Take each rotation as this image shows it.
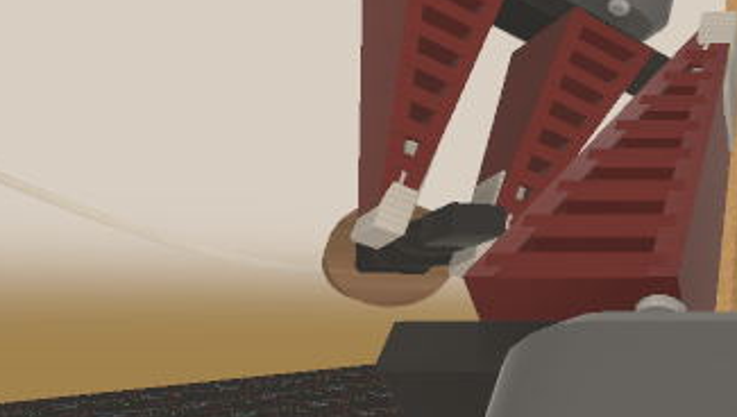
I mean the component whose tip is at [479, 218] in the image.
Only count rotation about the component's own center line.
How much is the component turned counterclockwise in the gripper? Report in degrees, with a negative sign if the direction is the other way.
+19
